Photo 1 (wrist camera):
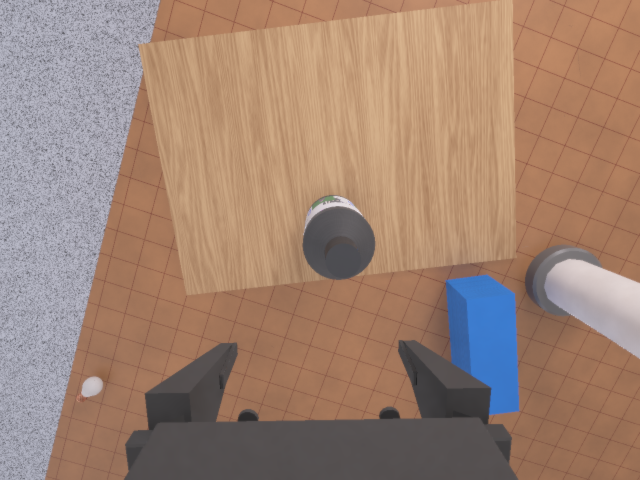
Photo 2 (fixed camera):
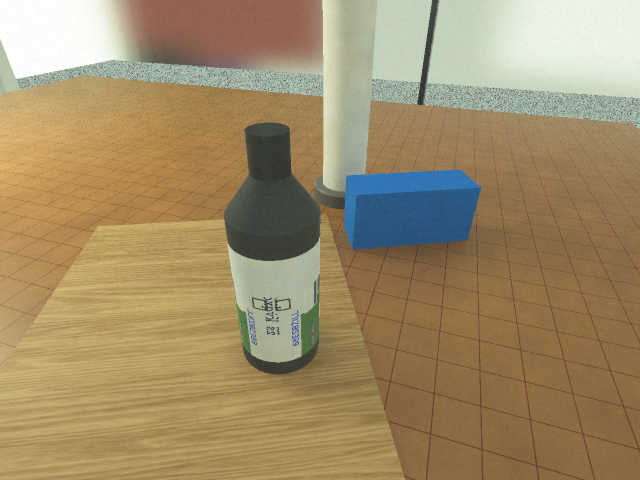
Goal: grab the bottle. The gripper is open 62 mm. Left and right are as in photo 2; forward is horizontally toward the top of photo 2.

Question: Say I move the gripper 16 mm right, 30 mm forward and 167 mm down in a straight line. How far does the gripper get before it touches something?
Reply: All the way
